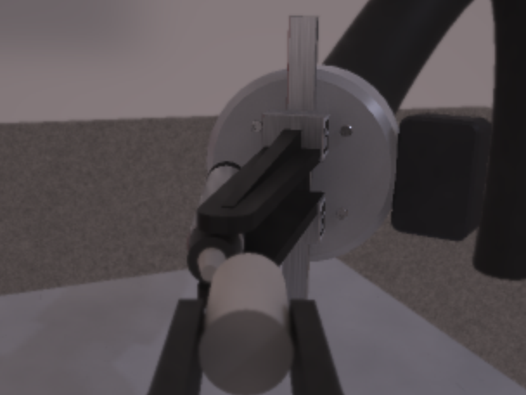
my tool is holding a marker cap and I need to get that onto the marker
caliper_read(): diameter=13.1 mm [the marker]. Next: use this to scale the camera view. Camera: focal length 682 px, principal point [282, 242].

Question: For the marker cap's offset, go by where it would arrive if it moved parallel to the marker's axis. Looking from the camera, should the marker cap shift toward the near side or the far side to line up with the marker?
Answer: Near side

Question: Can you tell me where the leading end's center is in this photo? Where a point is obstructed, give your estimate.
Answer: [248, 288]

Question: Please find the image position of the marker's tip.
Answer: [209, 273]

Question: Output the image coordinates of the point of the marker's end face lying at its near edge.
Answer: [210, 265]

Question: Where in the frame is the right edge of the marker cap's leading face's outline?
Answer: [285, 292]

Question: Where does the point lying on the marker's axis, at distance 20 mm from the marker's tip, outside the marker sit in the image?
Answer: [203, 306]

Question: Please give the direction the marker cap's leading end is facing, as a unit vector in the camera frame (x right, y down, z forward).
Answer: [-0.03, -0.27, 0.96]

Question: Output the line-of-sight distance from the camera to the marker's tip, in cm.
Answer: 15.4 cm

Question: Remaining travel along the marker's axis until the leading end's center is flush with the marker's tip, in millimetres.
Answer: 4.9 mm

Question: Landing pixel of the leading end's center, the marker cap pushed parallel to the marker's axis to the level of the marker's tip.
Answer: [248, 280]

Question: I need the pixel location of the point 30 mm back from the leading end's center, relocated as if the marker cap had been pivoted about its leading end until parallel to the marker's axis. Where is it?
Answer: [247, 347]
